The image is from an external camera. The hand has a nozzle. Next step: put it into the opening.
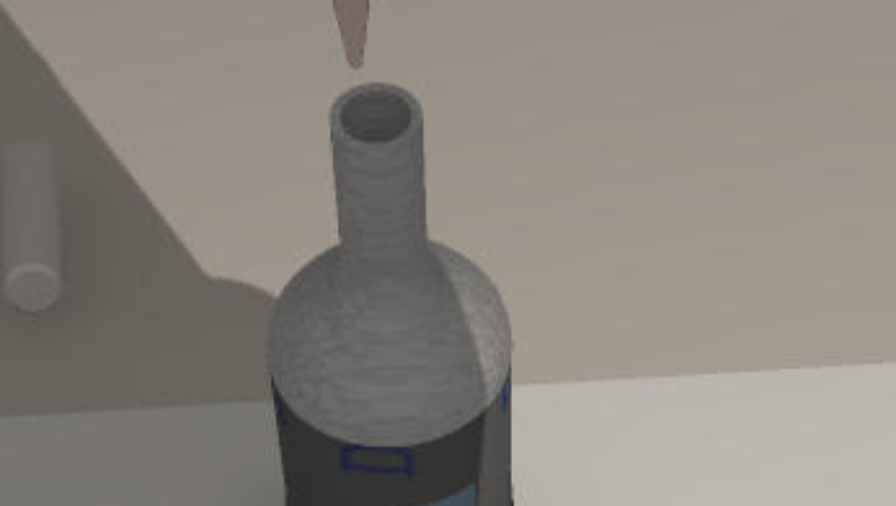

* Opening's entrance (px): (375, 116)
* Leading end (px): (355, 64)
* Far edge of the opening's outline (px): (374, 90)
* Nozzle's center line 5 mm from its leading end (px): (354, 42)
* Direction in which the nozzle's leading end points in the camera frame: [0.01, 0.53, 0.85]
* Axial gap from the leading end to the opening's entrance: 6.0 mm
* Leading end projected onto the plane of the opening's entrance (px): (357, 89)
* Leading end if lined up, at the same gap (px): (374, 91)

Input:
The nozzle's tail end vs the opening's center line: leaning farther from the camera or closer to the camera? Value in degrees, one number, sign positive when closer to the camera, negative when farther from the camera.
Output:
0.0

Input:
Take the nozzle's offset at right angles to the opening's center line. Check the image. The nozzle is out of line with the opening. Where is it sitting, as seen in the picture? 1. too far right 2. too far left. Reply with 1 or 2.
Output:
2

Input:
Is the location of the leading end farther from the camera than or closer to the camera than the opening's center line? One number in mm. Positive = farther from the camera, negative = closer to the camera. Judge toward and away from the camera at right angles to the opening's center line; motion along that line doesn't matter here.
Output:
6.4

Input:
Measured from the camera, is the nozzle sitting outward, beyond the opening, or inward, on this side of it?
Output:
Outward
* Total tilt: 0.0°
